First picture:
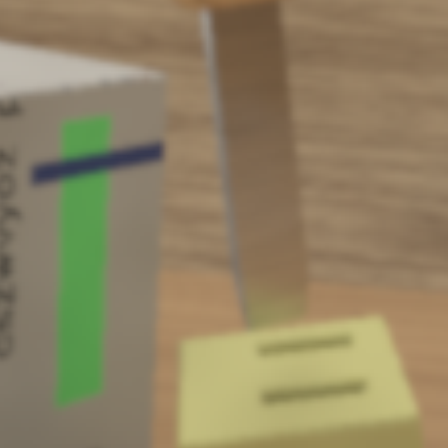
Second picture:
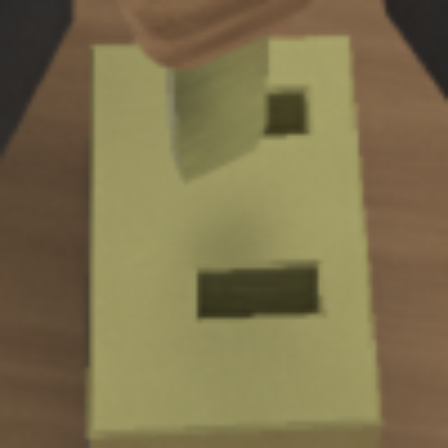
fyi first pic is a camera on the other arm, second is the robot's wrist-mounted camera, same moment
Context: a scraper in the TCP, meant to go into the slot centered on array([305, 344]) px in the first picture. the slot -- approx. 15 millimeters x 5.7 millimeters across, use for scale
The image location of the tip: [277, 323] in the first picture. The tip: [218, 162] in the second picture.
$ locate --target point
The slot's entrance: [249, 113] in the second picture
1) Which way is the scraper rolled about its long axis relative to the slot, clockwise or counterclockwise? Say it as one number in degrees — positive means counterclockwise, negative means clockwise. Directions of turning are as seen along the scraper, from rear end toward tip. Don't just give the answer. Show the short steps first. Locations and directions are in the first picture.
Across its tip, its midline runs from [248, 331] to [305, 316]
Matched to the slot, that would run from [245, 327] to [308, 320]
So it's rolled about 24° counterclockwise
Answer: 24
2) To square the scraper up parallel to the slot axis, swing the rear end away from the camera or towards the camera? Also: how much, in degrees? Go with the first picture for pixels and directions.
0°
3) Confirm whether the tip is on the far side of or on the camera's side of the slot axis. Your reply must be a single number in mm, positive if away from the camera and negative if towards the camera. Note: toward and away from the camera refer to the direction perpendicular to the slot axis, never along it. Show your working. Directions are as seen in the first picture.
The first picture: tip at [277, 323], slot at [305, 344]
The second picture: tip at [218, 162], slot at [249, 113]
Let g be the gap along the axis, d the offset away from the first picture's camera, and s the offset to the right in the first picture
s ≈ -4.1 mm
In the first picture it looks 3.6 mm out along the axis: 0.95 g + 0.31 d = 3.6
In the second picture it looks -6.0 mm out along the axis: 0.37 g + 0.93 d + 0.04 s = -6.0
Solving: g = 6.7 mm, d = -8.9 mm
Answer: -8.9
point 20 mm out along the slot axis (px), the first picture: [292, 223]
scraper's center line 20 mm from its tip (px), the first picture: [262, 198]
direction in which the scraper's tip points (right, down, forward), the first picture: [0.11, 0.93, 0.35]
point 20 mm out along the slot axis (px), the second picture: [250, 50]
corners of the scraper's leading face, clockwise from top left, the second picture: [180, 175], [251, 141], [256, 150], [184, 184]
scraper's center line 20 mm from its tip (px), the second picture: [217, 100]
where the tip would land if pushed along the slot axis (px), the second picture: [218, 182]
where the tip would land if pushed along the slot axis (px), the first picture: [281, 364]
